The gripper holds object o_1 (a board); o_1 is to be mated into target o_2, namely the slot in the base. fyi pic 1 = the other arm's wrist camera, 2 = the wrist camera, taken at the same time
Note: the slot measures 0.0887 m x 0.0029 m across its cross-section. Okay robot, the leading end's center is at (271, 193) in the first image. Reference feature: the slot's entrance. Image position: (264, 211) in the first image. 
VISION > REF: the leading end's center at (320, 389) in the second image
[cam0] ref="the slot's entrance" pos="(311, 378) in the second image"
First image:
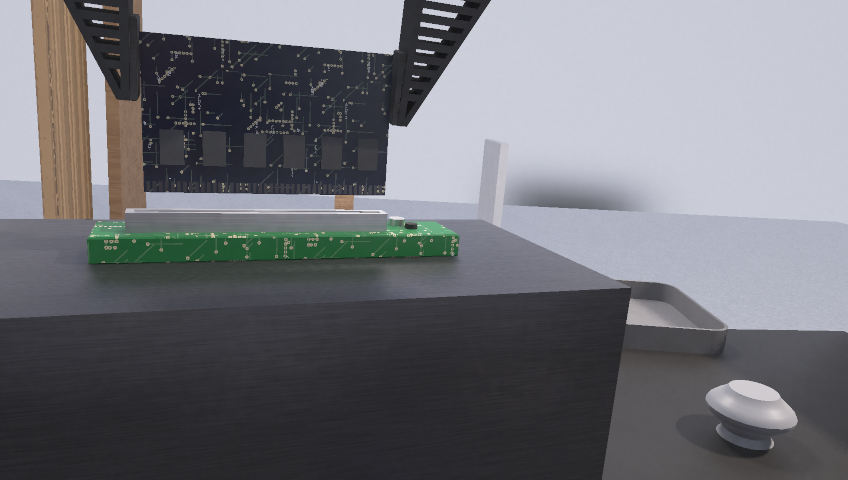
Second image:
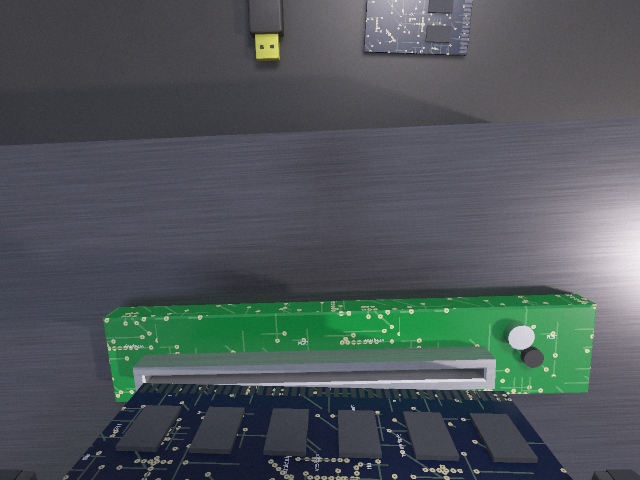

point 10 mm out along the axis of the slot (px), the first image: (265, 184)
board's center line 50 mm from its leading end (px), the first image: (273, 55)
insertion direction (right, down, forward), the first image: [-0.08, 0.97, 0.22]
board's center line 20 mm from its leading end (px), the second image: (318, 451)
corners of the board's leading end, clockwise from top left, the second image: (152, 382), (495, 390), (494, 396), (152, 388)
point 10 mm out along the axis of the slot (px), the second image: (310, 401)
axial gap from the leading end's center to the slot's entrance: 6.5 mm
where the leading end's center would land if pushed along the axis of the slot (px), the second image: (321, 374)
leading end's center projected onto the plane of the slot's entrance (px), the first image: (271, 210)

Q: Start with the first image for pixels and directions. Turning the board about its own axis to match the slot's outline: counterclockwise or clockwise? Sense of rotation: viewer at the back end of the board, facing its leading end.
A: counterclockwise

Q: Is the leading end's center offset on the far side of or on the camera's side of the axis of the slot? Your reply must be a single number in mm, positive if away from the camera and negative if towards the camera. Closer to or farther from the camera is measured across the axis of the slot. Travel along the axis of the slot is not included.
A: 1.2

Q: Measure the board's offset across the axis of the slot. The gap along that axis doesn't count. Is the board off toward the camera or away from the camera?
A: away from the camera

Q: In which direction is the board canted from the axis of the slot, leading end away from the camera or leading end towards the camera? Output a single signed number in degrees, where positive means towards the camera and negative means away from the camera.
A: 0

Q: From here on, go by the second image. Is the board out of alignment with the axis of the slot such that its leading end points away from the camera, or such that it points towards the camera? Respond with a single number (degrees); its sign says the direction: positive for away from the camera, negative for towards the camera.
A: 0
